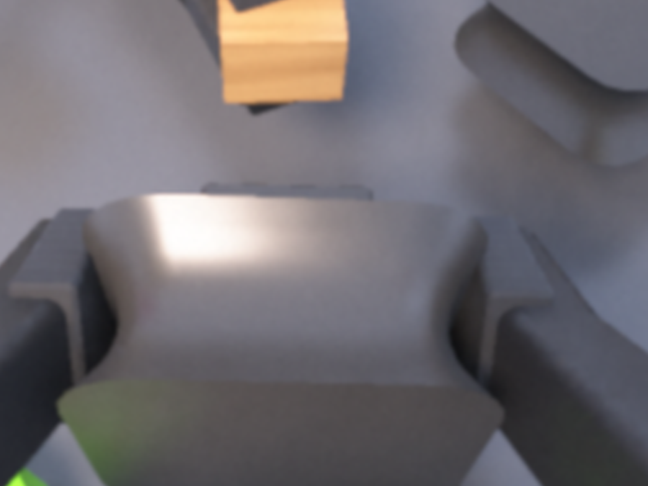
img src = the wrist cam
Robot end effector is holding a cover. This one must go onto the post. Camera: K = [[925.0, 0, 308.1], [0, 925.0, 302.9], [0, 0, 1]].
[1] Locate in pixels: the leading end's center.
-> (286, 219)
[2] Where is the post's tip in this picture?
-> (283, 73)
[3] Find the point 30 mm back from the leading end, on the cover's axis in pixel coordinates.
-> (281, 442)
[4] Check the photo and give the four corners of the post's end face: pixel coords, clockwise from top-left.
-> (220, 44), (347, 40), (341, 99), (224, 103)
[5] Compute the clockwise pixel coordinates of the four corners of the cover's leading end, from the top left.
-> (200, 181), (373, 185), (362, 252), (209, 249)
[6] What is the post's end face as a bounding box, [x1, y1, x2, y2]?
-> [220, 40, 347, 103]
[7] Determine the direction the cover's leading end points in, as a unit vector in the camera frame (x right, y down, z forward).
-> [0.01, -0.89, 0.45]
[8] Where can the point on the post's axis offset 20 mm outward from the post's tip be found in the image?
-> (293, 195)
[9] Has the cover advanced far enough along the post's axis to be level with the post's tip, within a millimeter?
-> No
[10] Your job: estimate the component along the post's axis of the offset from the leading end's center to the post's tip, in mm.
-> 22.2 mm
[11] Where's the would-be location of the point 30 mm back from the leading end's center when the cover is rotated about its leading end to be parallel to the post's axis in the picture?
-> (303, 441)
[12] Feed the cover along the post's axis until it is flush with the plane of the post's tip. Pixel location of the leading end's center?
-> (276, 84)
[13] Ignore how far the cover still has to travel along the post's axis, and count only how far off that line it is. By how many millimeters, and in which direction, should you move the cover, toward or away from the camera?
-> 2.2 mm toward the camera
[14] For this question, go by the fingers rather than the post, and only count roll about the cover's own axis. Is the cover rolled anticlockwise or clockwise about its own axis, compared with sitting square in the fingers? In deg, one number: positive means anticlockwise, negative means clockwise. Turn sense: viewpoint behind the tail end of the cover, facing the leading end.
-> -1
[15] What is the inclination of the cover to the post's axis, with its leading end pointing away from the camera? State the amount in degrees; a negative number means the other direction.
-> 0
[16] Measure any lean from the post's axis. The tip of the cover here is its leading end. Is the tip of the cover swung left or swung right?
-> It's swung right.
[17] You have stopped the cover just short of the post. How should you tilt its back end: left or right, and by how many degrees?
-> Right, 5°
